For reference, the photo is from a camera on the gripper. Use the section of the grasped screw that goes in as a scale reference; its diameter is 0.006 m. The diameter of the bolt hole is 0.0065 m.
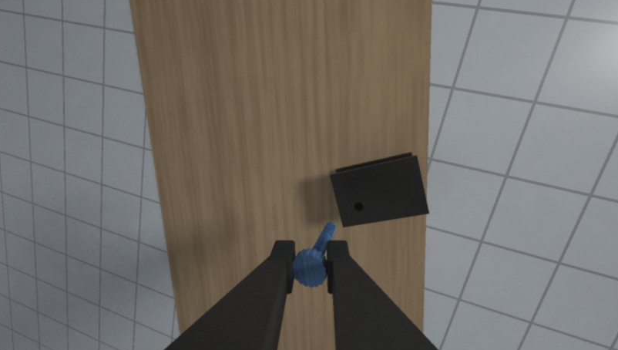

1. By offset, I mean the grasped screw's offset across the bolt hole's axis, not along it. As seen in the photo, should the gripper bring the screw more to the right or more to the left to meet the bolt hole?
It should bring it more to the right.
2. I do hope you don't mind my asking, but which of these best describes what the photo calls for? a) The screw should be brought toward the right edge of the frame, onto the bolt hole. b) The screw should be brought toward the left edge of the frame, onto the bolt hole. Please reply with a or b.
a
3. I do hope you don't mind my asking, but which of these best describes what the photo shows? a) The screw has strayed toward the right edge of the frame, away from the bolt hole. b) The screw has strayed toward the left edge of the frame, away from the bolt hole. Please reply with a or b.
b
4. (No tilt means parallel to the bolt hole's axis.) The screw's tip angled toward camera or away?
toward
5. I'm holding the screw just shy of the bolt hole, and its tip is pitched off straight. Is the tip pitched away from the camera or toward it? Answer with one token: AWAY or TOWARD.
TOWARD
